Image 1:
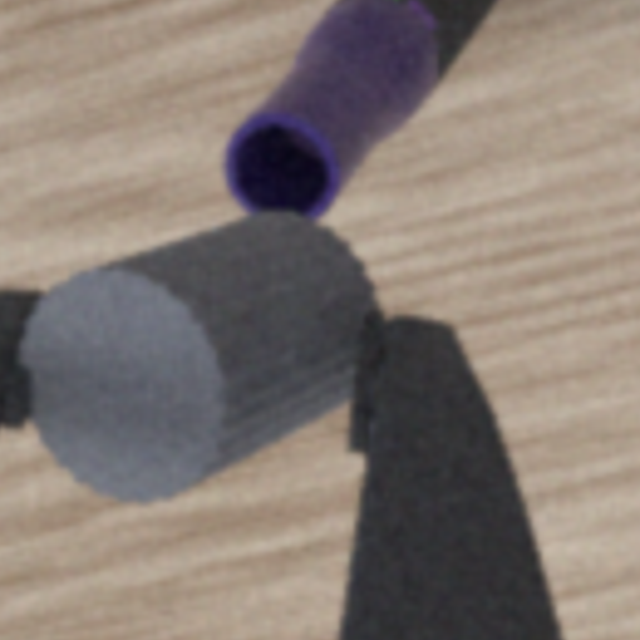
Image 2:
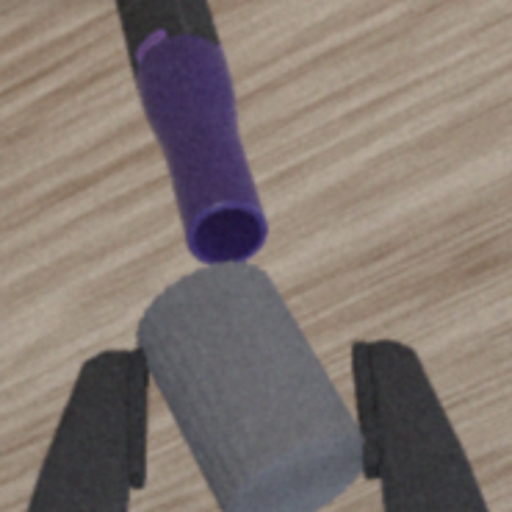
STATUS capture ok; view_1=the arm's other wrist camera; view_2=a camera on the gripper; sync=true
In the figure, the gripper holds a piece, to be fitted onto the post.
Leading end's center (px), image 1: [287, 315]
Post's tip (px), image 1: [280, 171]
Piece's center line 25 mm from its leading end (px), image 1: [132, 382]
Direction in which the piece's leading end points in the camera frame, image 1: [0.40, -0.26, 0.88]
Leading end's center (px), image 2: [205, 315]
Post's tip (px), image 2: [227, 236]
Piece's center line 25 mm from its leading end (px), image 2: [292, 473]
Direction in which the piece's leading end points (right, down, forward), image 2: [-0.44, -0.80, 0.40]
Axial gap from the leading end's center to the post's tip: 20 mm
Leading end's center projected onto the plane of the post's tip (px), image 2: [178, 211]
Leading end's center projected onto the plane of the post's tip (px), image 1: [344, 234]

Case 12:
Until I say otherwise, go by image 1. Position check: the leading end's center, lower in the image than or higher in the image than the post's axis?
Lower

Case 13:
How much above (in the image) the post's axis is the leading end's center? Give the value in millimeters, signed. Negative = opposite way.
-6

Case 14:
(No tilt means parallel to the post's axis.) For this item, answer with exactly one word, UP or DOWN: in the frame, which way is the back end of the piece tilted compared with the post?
UP

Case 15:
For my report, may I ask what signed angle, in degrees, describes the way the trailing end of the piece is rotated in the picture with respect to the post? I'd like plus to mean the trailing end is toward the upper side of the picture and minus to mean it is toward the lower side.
+10°

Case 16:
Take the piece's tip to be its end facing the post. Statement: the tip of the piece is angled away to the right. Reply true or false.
true

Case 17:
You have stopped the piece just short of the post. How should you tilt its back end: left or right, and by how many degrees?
Right, 13°

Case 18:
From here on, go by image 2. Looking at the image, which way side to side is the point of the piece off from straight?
Left

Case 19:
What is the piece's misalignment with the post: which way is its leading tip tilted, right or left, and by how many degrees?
Left, 12 degrees
